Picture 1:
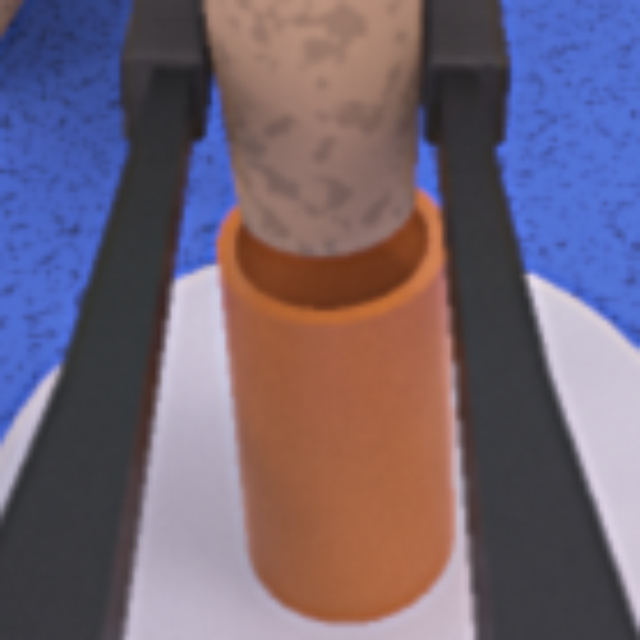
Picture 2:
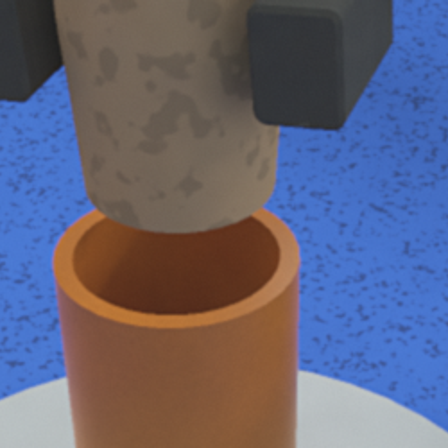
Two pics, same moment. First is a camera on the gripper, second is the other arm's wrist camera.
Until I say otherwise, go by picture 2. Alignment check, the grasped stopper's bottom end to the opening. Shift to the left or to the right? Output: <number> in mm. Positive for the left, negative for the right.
0.7
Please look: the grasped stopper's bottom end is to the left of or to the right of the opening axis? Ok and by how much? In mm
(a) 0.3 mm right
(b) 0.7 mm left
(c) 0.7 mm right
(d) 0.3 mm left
c
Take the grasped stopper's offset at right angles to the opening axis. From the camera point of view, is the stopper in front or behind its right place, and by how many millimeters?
Behind, 1.6 mm
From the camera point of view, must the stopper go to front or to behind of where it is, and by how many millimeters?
To front, 1.6 mm
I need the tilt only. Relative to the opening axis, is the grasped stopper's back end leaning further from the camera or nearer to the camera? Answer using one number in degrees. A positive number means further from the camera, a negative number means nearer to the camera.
0
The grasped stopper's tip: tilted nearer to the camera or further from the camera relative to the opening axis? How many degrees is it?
0 deg
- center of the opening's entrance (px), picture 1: [331, 239]
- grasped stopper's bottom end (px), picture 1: [327, 193]
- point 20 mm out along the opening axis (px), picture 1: [322, 89]
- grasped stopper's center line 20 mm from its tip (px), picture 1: [316, 37]
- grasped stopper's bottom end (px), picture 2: [180, 180]
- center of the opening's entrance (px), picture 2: [176, 254]
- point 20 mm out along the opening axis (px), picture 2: [167, 76]
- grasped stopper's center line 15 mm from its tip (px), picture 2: [173, 41]
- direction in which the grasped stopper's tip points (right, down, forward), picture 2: [-0.01, 0.76, 0.66]
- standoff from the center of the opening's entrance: 7.7 mm
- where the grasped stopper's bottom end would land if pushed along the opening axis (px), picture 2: [183, 245]
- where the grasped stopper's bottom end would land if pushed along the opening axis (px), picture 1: [331, 250]
